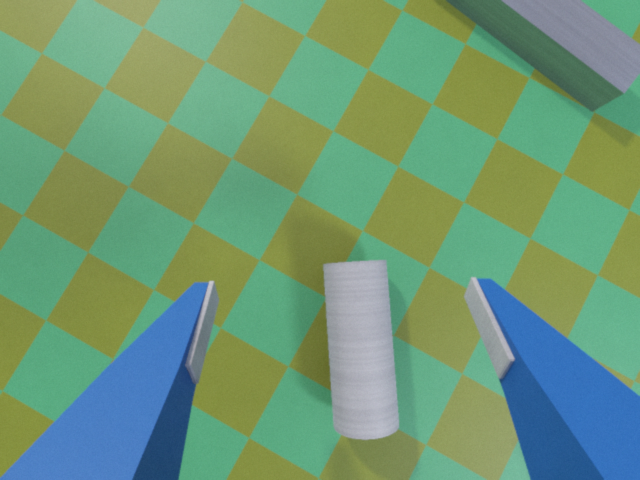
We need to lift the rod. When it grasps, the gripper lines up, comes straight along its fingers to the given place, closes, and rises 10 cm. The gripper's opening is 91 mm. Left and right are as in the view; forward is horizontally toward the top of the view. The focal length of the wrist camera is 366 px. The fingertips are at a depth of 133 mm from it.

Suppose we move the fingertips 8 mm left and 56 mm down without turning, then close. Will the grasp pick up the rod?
Yes
